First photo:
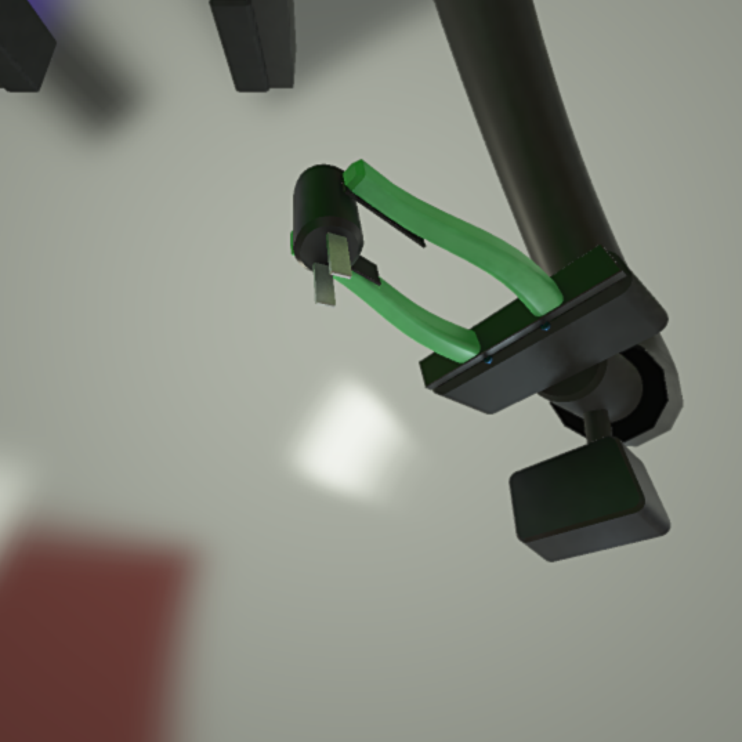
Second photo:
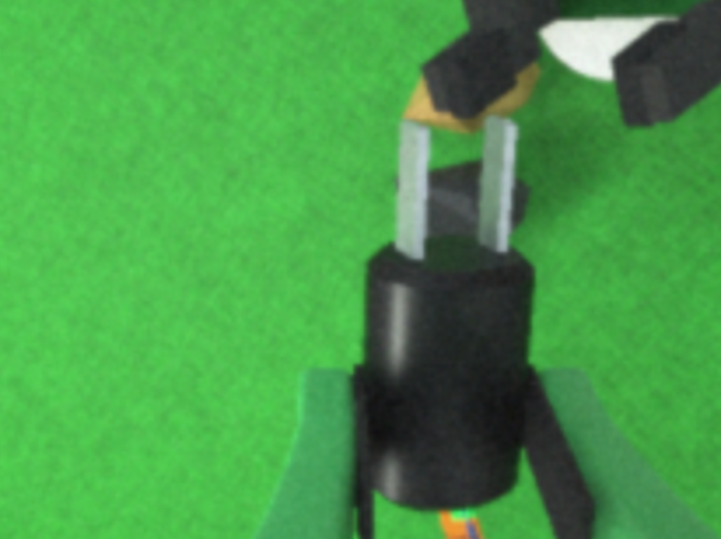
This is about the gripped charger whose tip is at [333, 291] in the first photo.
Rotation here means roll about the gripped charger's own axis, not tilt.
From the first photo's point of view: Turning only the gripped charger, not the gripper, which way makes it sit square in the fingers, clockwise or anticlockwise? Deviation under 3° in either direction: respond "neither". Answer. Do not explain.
Clockwise
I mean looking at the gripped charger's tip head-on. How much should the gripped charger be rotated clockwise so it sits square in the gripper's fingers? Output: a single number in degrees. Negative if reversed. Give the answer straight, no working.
+18
